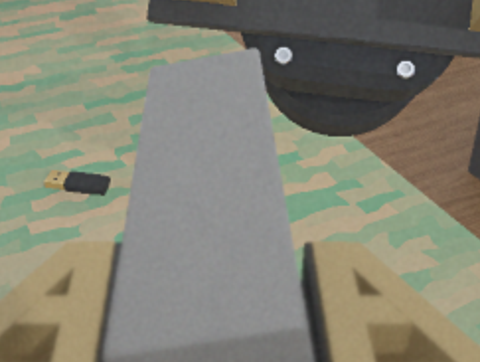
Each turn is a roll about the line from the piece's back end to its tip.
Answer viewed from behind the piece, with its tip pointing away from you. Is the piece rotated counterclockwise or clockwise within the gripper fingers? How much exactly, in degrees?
11° counterclockwise
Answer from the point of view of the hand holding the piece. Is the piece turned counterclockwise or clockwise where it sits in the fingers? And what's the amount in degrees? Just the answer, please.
11° counterclockwise
